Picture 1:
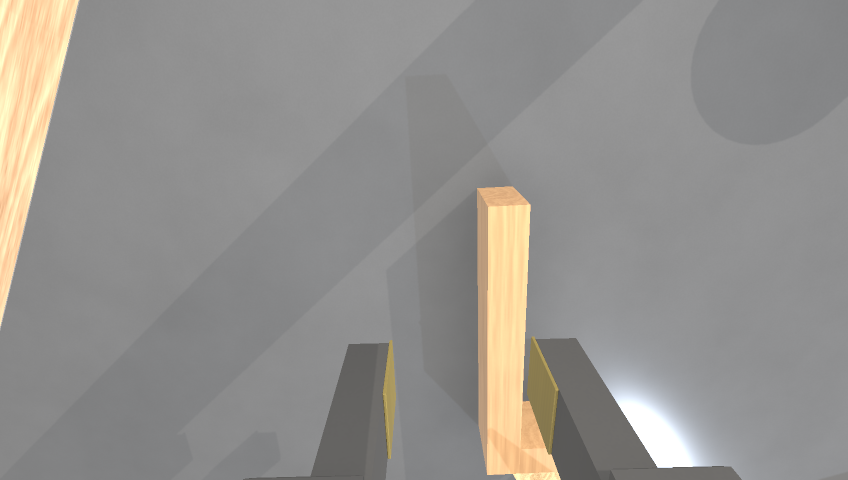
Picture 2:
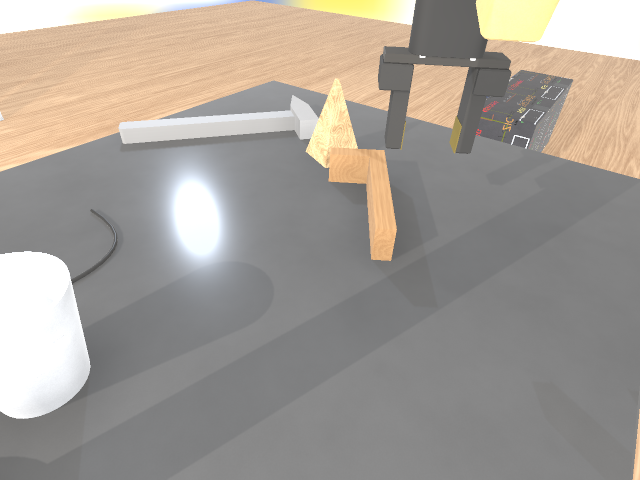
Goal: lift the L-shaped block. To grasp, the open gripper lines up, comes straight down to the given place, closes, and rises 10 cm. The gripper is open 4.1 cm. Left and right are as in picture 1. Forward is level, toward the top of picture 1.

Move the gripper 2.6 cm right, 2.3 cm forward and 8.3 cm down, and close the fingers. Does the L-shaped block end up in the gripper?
Yes
